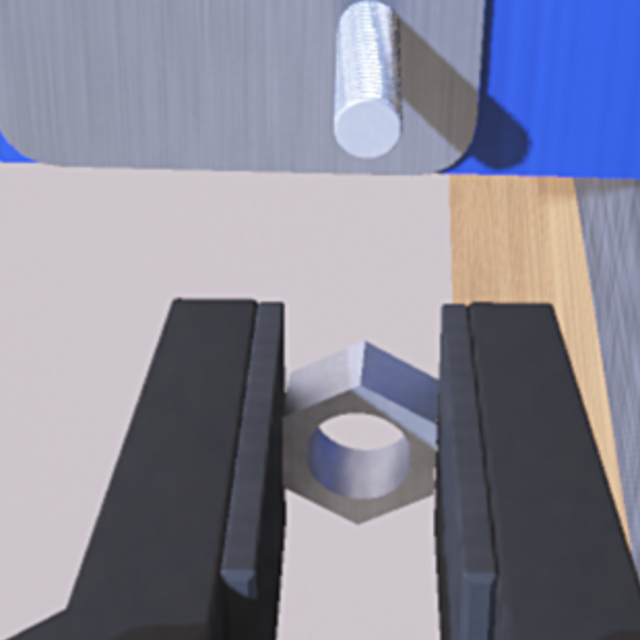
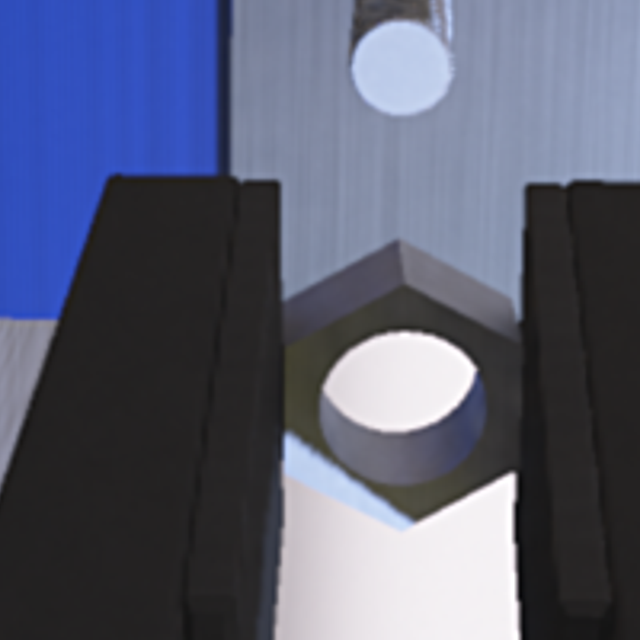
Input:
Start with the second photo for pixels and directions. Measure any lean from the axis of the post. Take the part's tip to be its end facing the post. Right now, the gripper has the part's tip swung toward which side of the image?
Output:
Left

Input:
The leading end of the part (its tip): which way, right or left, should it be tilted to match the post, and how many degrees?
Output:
Right, 3°

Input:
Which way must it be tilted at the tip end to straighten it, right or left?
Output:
right
